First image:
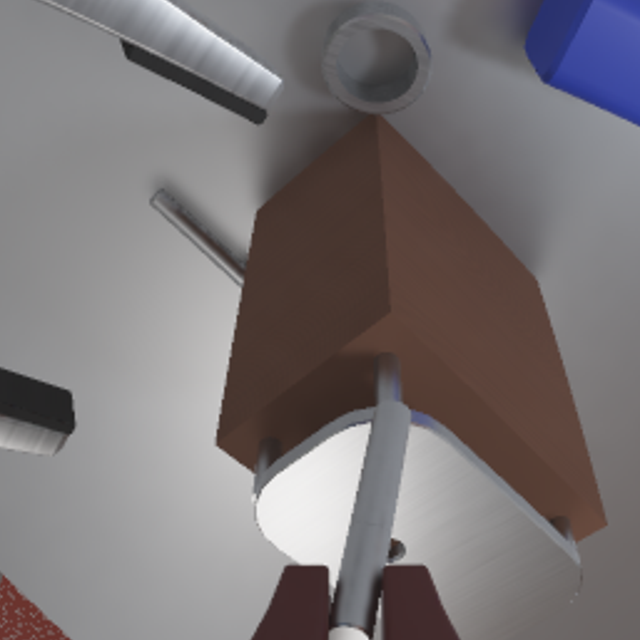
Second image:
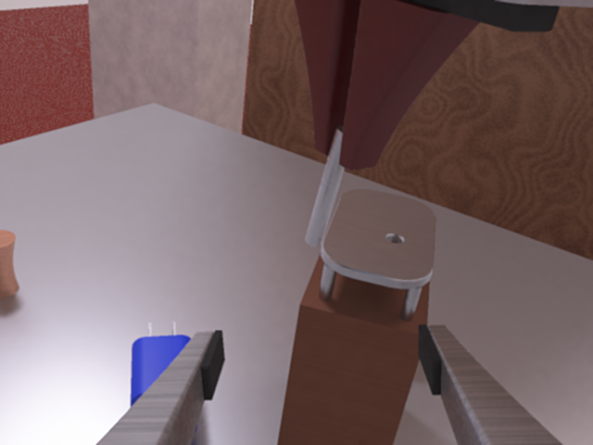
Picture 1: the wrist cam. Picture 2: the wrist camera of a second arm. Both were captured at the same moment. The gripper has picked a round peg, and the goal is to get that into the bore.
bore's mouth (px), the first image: (387, 550)
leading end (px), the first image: (393, 413)
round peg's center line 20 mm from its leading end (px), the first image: (375, 503)
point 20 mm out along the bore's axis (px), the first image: (389, 633)
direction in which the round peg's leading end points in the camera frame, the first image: [0.19, -0.70, 0.69]
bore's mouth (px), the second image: (395, 238)
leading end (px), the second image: (313, 241)
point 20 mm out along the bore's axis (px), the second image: (406, 192)
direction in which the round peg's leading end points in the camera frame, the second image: [-0.20, 0.78, 0.59]
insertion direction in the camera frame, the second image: [-0.13, 0.86, 0.49]
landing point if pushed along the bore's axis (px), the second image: (309, 262)
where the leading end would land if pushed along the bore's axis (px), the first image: (391, 379)
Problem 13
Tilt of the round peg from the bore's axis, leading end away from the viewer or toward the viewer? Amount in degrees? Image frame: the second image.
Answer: 6° away
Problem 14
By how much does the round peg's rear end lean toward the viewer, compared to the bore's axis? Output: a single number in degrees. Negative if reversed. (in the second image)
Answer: 6
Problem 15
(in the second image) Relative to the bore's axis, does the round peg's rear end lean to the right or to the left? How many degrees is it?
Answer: 6° right
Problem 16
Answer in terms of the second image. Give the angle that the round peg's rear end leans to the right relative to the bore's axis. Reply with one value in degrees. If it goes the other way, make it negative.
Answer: 6
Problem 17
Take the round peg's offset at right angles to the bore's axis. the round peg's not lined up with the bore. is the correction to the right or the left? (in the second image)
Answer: to the right
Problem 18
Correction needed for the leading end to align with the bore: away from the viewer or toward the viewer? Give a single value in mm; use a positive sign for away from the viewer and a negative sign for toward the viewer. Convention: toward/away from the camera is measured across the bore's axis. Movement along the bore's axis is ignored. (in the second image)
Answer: 29.7
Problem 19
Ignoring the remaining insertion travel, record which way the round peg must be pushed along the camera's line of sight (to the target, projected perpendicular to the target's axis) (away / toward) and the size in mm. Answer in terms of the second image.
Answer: Away, 29.7 mm
